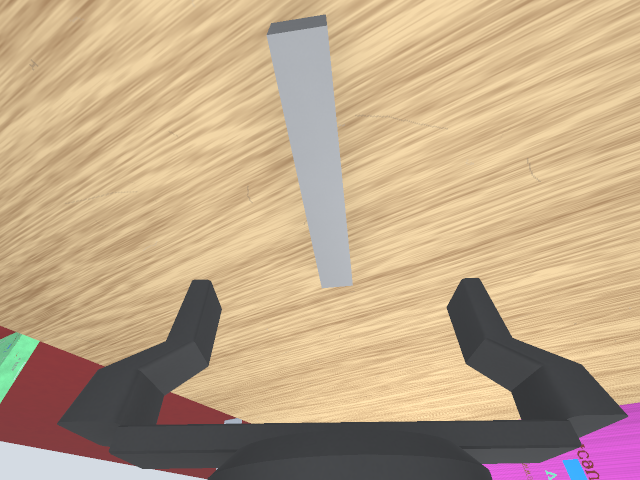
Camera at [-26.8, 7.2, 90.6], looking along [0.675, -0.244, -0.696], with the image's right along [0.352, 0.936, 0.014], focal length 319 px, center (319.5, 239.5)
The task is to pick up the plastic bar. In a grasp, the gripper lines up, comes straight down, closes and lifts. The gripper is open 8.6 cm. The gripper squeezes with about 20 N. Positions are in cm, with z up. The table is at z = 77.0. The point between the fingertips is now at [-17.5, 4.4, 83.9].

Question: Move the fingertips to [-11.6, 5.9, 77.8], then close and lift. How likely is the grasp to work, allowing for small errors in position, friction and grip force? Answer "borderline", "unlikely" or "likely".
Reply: borderline

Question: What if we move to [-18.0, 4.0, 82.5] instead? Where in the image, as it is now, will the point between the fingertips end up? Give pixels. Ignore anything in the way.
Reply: [320, 257]

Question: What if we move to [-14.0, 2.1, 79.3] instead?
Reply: [312, 267]

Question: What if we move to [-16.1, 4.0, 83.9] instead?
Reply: [336, 316]

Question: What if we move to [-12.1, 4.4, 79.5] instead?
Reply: [361, 279]
